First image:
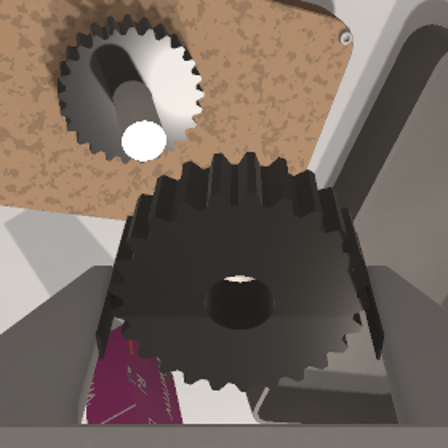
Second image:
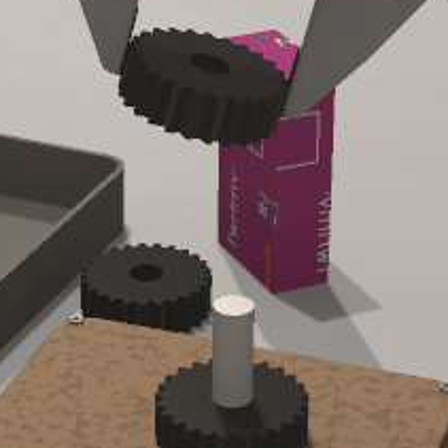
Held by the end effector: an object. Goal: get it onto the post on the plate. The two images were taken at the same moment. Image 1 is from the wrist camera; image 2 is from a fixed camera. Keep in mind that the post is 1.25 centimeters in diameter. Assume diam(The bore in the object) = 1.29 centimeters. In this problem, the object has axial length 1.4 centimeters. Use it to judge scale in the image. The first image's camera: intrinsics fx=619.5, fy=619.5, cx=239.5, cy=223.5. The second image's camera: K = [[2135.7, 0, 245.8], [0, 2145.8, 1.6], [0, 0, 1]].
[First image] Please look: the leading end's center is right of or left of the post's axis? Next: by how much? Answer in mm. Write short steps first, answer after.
Leading end at (239, 257), post at (144, 141)
Gap along the axis ≈ 66.1 mm
Pushed straight on, it lands at (183, 121)
Its miss has a component of 43.6 px right
Scale that way ≈ 3.5 px/mm
Offset = 43.6 / 3.5 = 12.5 mm
So: Right, 12.5 mm

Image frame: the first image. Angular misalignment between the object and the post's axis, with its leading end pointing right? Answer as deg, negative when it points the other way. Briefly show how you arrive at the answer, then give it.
Leading end at (239, 257)
10 mm back along its center line: (239, 289)
If it were straight, that would be at (252, 288)
The difference has a component of 12.6 px left
At about 5.34 px/mm, that's 12.6 / 5.34 = 2.4 mm
Its tail end leans asin(2.4 / 10) = 14° that way, so its leading end points right
So: 14

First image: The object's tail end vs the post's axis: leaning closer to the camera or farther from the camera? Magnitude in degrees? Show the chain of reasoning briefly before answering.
Leading end at (239, 257)
10 mm back along its center line: (239, 289)
If it were straight, that would be at (252, 288)
The difference has a component of 2.3 px closer to the camera
At about 3.99 px/mm, that's 2.3 / 3.99 = 0.6 mm
Its tail end leans asin(0.6 / 10) = 3° that way, so its leading end points farther from the camera
So: Closer, 3 deg
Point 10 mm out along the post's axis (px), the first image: (148, 157)
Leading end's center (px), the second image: (197, 107)
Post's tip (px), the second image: (233, 305)
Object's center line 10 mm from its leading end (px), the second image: (205, 76)
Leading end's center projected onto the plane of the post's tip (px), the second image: (194, 312)
